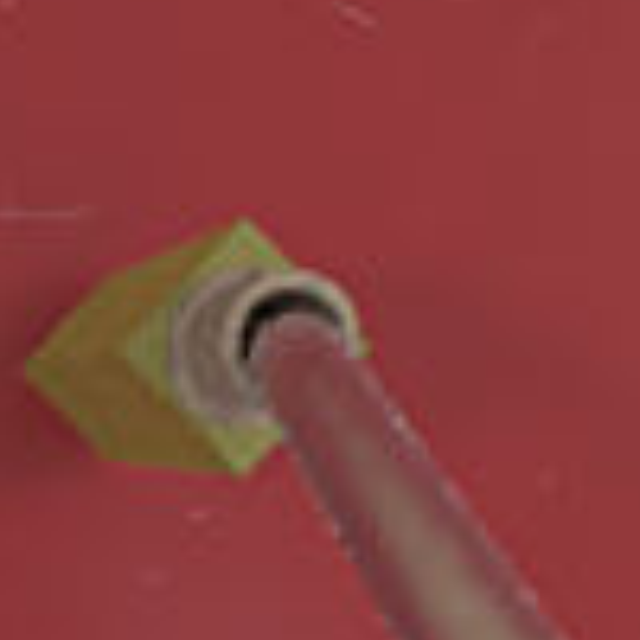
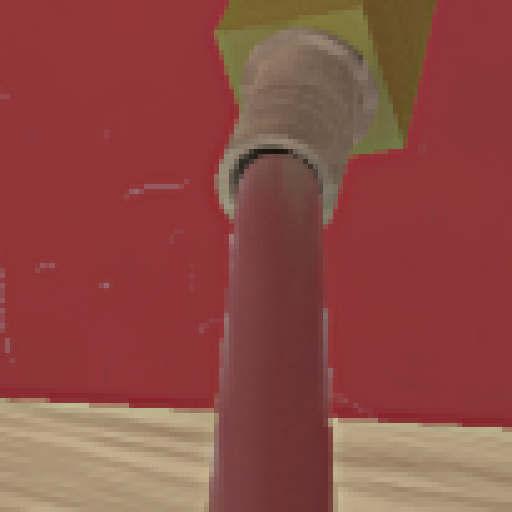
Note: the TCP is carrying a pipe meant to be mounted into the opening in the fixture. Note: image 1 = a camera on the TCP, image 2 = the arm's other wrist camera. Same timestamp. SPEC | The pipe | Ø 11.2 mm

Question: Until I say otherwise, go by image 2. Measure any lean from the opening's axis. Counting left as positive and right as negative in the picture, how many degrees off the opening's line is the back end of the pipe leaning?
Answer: -6.2°
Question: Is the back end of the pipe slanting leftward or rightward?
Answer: It slants rightward.
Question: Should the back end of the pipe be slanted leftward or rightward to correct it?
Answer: It should be slanted leftward.
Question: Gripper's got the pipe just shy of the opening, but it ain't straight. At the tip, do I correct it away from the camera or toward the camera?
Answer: Toward
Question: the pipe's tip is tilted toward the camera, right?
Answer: no
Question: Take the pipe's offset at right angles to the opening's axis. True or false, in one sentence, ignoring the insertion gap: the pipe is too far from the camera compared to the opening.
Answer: False, it is not too far from the camera.
